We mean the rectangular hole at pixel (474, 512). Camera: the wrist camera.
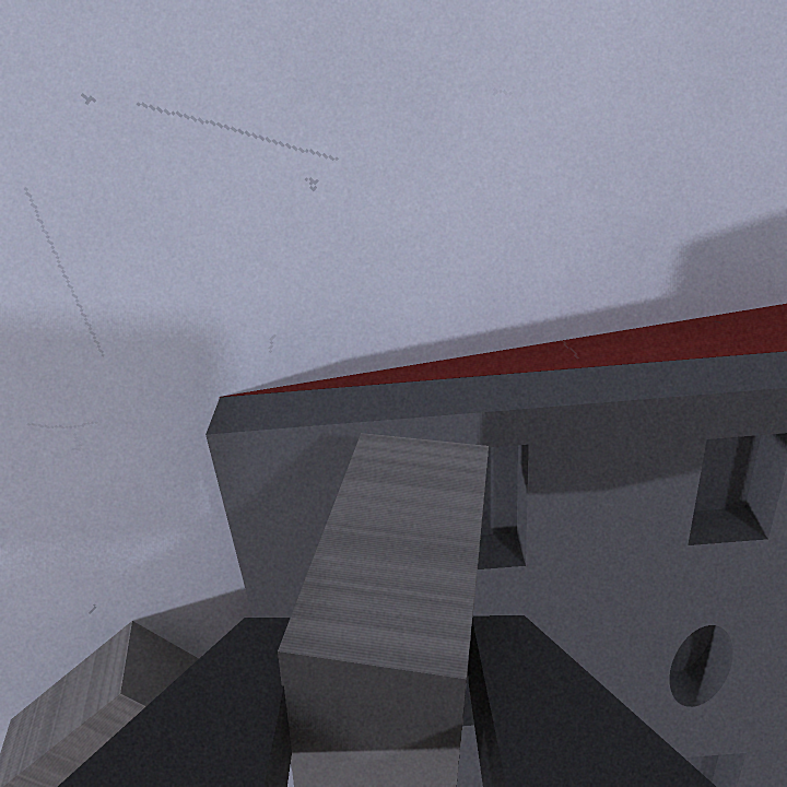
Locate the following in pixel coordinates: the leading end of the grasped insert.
[421, 513]

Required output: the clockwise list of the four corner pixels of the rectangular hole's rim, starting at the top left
[418, 453], [528, 444], [525, 565], [426, 573]

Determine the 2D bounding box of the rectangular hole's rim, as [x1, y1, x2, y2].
[418, 444, 528, 573]

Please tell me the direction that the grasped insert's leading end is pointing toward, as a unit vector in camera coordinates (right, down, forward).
[0.16, -0.51, 0.85]

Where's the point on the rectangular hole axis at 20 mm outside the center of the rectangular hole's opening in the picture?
[495, 615]

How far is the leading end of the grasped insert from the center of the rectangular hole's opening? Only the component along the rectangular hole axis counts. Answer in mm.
12.9 mm

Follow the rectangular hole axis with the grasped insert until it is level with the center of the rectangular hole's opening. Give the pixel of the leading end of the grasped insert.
[416, 455]

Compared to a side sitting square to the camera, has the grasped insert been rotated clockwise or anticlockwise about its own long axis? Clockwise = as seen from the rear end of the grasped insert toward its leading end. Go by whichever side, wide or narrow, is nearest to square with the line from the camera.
Anticlockwise

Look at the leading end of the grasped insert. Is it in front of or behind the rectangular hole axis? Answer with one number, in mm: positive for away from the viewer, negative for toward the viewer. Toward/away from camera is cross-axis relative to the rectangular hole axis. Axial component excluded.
-12.0

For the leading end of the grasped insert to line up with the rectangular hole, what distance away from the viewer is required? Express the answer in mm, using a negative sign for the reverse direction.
12.0

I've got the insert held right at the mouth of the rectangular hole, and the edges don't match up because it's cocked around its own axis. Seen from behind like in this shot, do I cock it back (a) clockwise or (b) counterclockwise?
b

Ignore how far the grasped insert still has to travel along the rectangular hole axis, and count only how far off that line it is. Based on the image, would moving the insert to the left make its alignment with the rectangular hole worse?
Yes
